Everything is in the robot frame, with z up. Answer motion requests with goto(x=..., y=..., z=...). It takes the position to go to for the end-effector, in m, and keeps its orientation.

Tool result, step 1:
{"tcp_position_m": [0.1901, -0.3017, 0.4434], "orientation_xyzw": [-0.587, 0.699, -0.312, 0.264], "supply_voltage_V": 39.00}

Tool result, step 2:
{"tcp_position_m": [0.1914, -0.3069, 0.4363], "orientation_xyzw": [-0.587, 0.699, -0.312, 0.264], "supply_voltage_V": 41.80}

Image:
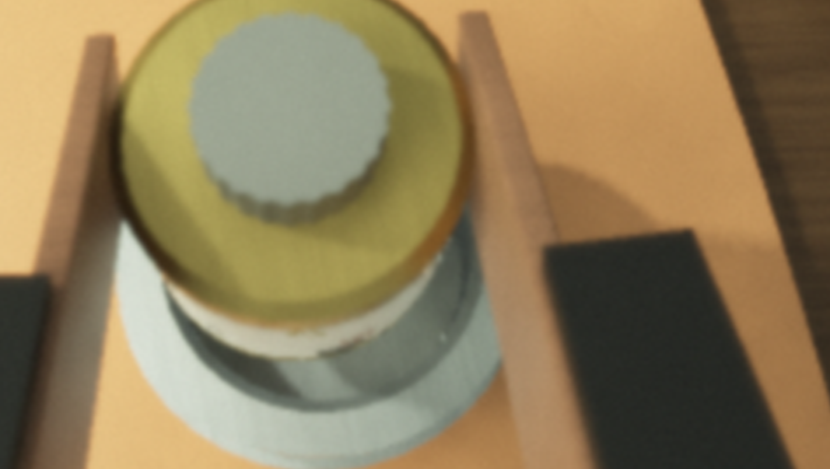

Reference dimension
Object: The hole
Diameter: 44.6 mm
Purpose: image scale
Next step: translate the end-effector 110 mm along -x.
goto(x=0.0814, y=-0.3069, z=0.4363)

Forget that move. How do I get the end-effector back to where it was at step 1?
goto(x=0.1901, y=-0.3017, z=0.4434)

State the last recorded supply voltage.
41.80 V
